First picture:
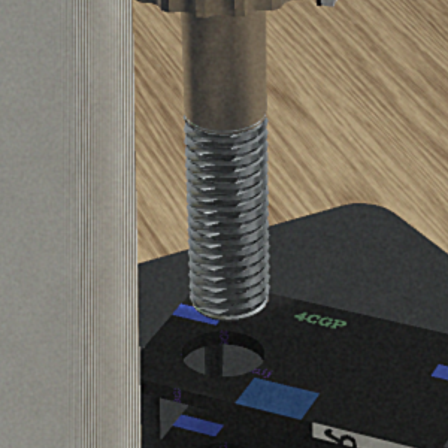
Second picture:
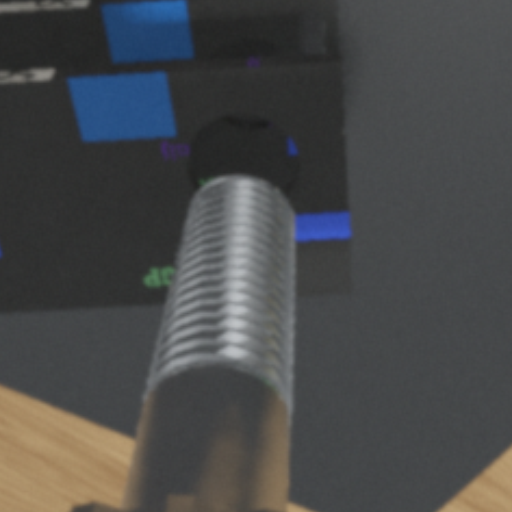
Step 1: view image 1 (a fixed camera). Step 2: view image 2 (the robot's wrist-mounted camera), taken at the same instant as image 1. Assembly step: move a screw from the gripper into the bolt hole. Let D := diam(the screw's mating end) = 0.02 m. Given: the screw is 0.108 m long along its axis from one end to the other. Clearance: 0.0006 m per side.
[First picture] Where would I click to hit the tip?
(229, 300)
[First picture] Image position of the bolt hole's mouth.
(223, 353)
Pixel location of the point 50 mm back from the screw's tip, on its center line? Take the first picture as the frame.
(225, 126)
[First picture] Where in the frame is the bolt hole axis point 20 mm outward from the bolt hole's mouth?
(223, 285)
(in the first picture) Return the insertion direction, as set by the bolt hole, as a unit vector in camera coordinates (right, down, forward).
[0.02, 0.82, 0.57]
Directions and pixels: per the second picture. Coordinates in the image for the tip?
(241, 222)
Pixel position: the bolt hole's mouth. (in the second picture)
(242, 165)
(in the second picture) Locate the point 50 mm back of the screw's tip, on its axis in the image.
(219, 400)
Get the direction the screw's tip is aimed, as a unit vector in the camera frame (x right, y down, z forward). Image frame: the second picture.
[-0.02, -0.59, 0.81]
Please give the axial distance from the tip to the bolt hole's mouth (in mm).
13.6 mm
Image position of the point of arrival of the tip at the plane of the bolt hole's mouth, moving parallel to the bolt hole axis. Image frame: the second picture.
(245, 183)
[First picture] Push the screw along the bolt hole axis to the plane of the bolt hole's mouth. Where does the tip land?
(229, 346)
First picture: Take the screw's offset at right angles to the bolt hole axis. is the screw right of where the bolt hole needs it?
yes
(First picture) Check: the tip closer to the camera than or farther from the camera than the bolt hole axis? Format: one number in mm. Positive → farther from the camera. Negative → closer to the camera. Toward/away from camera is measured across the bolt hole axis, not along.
3.4
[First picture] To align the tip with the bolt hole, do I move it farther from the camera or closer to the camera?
Closer
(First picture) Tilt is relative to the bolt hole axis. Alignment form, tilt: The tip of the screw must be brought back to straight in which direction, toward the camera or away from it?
The tip must be brought back 4° toward the camera.
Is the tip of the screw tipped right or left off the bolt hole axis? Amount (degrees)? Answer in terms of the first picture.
Right, 2 degrees
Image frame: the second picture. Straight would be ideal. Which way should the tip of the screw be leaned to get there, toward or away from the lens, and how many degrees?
Toward the lens, 4°
